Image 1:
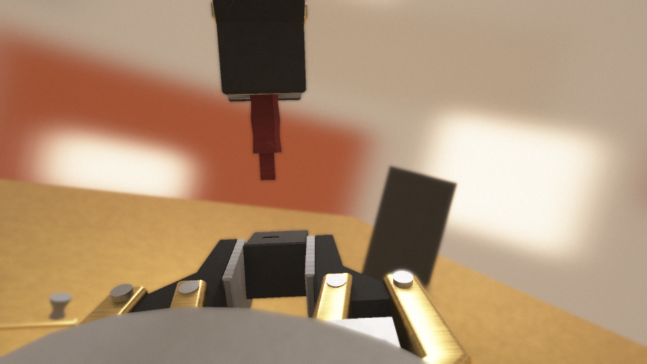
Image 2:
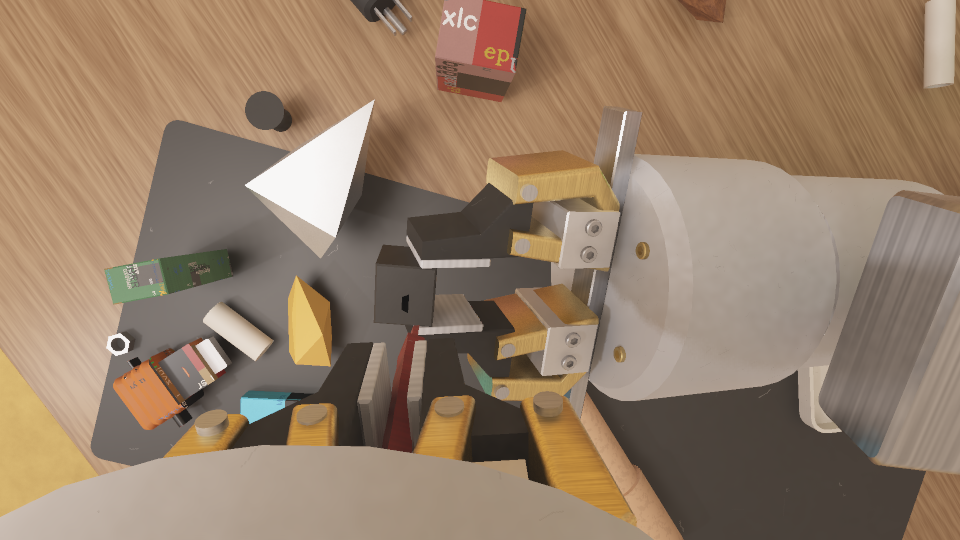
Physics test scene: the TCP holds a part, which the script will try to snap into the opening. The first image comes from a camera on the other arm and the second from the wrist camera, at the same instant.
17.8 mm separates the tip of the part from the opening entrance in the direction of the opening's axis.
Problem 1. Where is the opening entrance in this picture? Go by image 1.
(270, 237)
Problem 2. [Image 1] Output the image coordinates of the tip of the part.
(269, 180)
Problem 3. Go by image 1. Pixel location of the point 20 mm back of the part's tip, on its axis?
(265, 110)
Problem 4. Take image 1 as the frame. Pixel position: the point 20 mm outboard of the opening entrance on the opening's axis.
(267, 171)
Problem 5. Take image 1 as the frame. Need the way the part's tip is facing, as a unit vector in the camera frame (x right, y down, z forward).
[0.04, 0.99, 0.09]
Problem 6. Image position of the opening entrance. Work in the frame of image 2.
(405, 303)
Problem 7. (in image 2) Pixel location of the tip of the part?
(413, 332)
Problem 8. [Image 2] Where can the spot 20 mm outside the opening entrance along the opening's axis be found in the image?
(397, 338)
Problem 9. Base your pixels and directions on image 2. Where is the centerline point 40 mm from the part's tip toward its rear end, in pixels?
(396, 438)
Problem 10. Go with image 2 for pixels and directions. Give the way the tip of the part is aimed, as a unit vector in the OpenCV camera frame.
[-0.04, -0.37, 0.93]
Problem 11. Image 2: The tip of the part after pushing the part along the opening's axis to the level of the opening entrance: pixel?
(418, 301)
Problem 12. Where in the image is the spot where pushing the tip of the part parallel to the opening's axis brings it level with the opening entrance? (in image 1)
(272, 239)
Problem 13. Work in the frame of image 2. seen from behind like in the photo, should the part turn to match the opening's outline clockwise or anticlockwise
anticlockwise
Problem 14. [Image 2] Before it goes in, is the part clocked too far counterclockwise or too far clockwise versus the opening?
clockwise
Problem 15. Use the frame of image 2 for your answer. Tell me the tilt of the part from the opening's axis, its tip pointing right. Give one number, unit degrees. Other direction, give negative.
0
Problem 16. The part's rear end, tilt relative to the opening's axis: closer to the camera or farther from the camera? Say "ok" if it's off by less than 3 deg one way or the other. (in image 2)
ok
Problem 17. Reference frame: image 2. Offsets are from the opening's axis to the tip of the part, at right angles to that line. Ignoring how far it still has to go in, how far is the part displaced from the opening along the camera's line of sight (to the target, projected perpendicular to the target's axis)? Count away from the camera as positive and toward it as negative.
-1 mm
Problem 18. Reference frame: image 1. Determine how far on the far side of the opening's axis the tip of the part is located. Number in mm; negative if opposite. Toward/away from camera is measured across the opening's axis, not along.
-4
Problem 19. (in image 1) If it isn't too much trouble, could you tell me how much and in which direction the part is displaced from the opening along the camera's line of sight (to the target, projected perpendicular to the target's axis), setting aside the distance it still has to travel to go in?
4 mm toward the camera
